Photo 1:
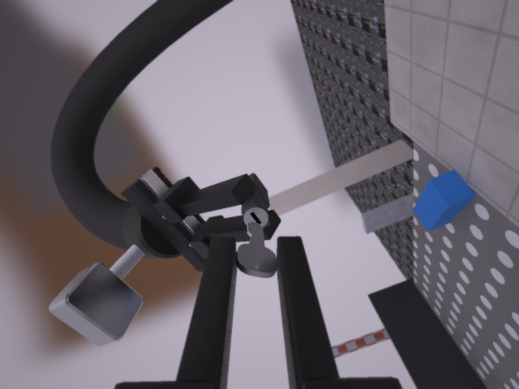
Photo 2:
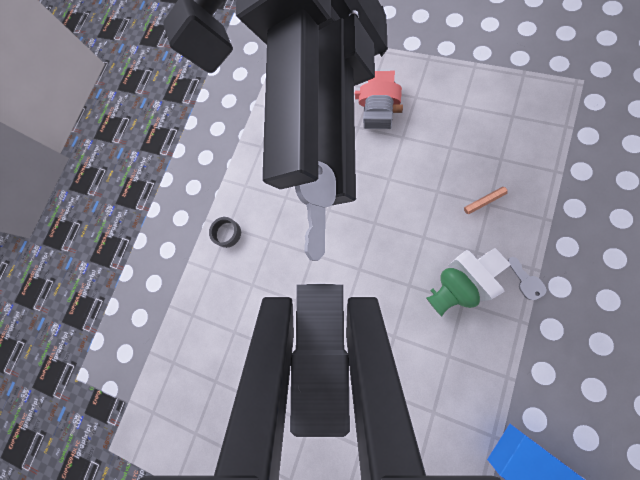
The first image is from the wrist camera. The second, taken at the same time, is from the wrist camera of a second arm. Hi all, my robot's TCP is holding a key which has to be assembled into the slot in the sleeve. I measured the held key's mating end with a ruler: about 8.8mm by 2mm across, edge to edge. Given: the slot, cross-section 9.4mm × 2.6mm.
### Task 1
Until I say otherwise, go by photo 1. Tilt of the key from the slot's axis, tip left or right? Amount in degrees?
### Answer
Left, 1°
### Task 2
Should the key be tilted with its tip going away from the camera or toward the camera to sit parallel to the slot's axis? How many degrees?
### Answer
Away, 1°
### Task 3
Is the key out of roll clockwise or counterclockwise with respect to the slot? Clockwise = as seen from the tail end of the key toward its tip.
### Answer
Counterclockwise
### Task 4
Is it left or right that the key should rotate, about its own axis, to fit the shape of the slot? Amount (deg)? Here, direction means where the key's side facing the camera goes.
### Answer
Right, 40°
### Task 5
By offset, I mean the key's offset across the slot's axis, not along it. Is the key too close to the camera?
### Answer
Yes.
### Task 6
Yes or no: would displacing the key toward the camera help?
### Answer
No
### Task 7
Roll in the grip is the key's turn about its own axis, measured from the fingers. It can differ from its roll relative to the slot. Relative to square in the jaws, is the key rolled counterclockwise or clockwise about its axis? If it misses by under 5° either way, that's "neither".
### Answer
Clockwise
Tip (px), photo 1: (254, 223)
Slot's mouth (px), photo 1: (255, 218)
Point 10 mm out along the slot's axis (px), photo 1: (256, 227)
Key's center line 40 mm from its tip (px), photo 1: (257, 273)
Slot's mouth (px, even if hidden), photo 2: (319, 285)
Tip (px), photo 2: (314, 260)
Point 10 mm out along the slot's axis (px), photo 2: (319, 259)
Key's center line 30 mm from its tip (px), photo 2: (316, 187)
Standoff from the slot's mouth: 0.95 cm
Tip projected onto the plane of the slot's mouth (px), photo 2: (314, 285)
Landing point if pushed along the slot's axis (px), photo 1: (254, 215)
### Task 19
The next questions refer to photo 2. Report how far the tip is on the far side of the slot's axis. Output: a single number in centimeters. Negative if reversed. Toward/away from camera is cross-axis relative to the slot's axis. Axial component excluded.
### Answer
0.02
